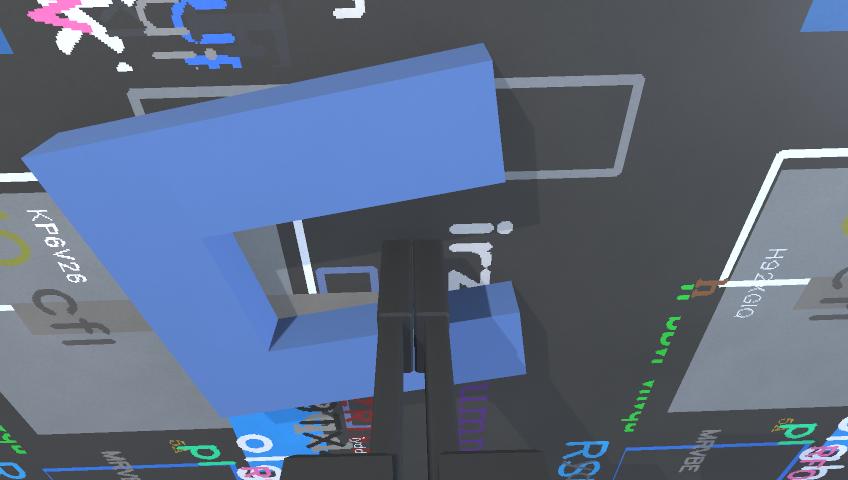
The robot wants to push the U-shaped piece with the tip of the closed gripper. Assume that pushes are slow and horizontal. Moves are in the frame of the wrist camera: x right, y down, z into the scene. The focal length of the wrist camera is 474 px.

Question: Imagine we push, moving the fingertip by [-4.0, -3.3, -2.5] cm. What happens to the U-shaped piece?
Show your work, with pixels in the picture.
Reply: The push goes from [412, 268] to [198, 103].
In the picture, it goes mostly left.
The center of mass is at [302, 273].
The push's line passes above the center of mass.
Pushing left, above the center of mass, turns it counterclockwise.
Answer: It slides, and turns counterclockwise by about 30° (seen from above).

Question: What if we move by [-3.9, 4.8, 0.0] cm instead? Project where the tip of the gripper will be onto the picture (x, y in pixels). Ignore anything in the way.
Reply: [253, 464]

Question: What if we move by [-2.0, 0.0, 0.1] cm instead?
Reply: [331, 267]

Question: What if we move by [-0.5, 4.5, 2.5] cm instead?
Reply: [397, 416]

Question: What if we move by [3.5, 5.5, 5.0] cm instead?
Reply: [516, 417]
